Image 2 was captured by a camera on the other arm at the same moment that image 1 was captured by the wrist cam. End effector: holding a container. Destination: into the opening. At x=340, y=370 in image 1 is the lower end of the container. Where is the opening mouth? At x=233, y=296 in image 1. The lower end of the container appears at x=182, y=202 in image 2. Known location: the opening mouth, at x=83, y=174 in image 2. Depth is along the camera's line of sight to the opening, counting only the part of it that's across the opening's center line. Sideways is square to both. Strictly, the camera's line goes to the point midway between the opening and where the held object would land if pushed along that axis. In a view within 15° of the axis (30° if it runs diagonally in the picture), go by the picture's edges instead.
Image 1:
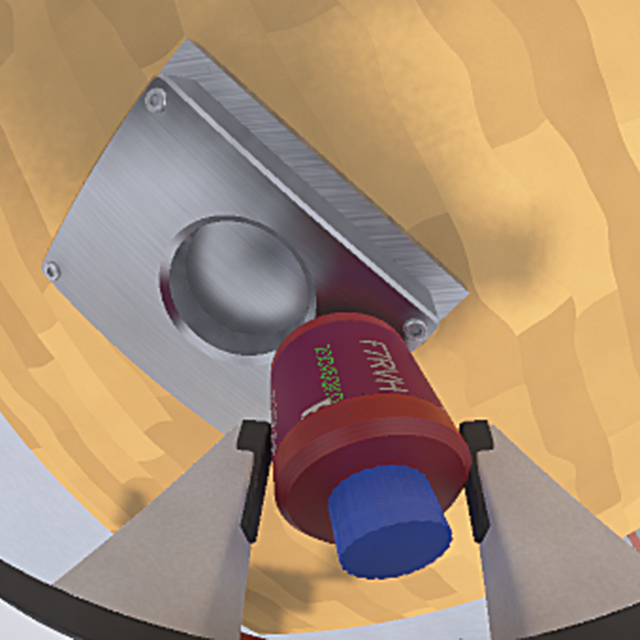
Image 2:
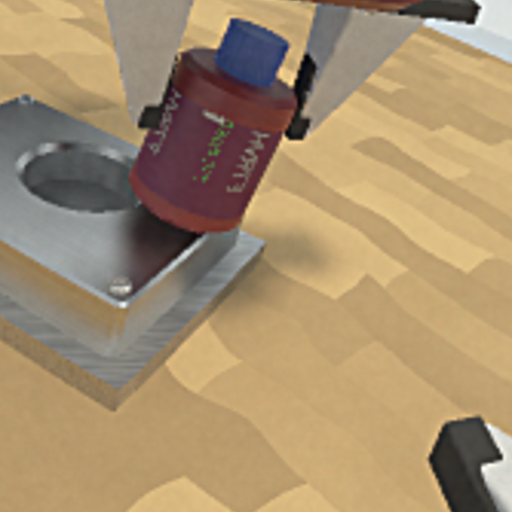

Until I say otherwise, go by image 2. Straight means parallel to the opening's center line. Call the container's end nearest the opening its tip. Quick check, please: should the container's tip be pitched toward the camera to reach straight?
No

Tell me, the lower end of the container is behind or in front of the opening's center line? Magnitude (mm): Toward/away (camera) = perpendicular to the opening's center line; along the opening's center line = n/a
in front, 11 mm

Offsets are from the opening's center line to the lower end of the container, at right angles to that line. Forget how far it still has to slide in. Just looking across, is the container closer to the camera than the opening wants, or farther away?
closer

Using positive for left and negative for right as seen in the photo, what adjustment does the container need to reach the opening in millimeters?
+30 mm

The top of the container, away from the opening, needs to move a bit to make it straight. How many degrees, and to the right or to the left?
11° to the left
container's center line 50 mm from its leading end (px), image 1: x=390, y=532
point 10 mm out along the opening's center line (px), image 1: x=220, y=314
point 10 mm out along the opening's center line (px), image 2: x=88, y=146
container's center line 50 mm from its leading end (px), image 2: x=254, y=46
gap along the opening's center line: 3 mm
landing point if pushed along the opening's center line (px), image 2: x=180, y=211
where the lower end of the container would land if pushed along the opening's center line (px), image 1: x=341, y=363

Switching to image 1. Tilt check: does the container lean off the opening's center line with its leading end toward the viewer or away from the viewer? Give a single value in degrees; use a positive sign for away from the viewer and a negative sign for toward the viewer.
5
